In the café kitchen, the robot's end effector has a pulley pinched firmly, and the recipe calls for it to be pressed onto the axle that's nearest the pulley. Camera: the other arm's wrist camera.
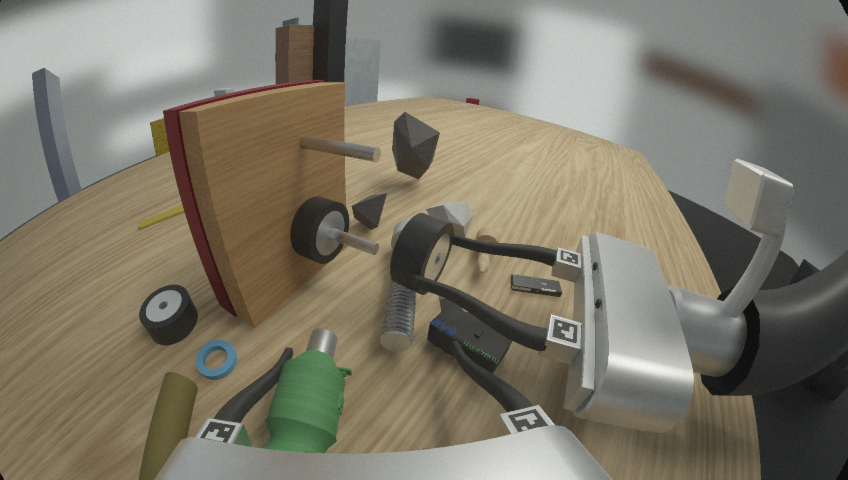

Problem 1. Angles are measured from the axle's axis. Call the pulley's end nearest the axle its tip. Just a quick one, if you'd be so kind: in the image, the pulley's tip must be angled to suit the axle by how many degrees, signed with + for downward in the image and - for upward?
+4.1°

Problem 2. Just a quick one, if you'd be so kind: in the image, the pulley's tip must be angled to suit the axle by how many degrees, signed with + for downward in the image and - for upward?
+4.1°

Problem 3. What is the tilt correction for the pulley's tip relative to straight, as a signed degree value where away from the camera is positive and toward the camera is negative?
-2.8°

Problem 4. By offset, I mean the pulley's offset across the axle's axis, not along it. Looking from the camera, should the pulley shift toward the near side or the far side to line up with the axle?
Far side

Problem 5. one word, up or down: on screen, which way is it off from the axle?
up

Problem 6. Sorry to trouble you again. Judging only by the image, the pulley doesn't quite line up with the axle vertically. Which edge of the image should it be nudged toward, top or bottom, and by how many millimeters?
Bottom, 7.6 mm

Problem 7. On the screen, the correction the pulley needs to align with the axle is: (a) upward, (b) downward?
(b) downward
